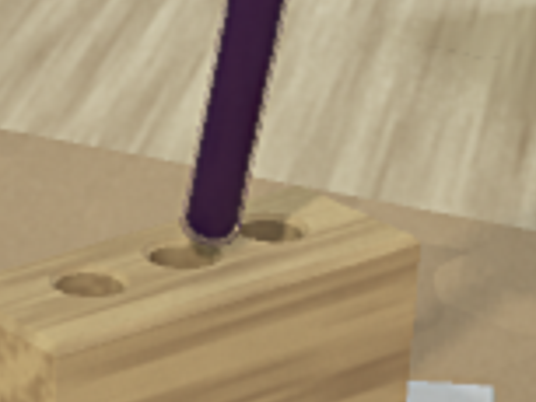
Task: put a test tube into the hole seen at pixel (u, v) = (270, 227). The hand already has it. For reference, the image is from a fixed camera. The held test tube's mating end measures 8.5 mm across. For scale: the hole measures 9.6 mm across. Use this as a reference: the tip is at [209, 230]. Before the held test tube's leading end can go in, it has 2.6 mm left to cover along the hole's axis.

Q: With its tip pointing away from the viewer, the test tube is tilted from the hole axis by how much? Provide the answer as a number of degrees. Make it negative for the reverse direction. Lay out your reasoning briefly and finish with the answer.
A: If it were straight, the test tube would be seen about 68° from end-on
It's seen about 56° from end-on
Its upper end leans 68 - 56 = 12° toward the viewer, so its tip points away from the viewer
Answer: 12
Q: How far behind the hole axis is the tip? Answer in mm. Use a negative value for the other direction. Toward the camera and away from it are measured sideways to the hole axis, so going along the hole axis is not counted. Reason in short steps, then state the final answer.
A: Tip at [209, 230], hole at [270, 227]
Gap along the axis ≈ 2.6 mm
Pushed straight in, it lands at [208, 247]
Its miss has a component of 24.2 px toward the viewer
Scale that way ≈ 2.67 px/mm
Offset = 24.2 / 2.67 = 9.1 mm
Answer: -9.1
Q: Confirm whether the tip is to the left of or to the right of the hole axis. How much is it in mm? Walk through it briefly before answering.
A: Tip at [209, 230], hole at [270, 227]
Gap along the axis ≈ 2.6 mm
Pushed straight in, it lands at [208, 247]
Its miss has a component of 60.6 px to the left
Scale that way ≈ 7.06 px/mm
Offset = 60.6 / 7.06 = 8.6 mm
Answer: left, 8.6 mm
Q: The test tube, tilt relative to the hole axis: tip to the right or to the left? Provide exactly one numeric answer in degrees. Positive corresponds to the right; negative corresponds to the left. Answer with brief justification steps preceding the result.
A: Tip at [209, 230]
30 mm back along its center line: [246, 48]
If it were straight, that would be at [220, 26]
The difference has a component of 26.8 px to the right
At about 7.42 px/mm, that's 26.8 / 7.42 = 3.6 mm
Its upper end leans asin(3.6 / 30) = 7° that way, so its tip points to the left
Answer: -7
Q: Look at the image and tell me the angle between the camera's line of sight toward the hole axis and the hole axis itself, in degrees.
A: 68°
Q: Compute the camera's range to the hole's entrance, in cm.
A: 42.5 cm
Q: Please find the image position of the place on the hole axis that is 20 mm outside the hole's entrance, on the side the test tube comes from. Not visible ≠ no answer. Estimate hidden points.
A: [278, 95]
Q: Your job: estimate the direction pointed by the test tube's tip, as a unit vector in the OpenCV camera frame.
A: [-0.14, 0.78, 0.61]
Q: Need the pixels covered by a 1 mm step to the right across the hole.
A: 7.0
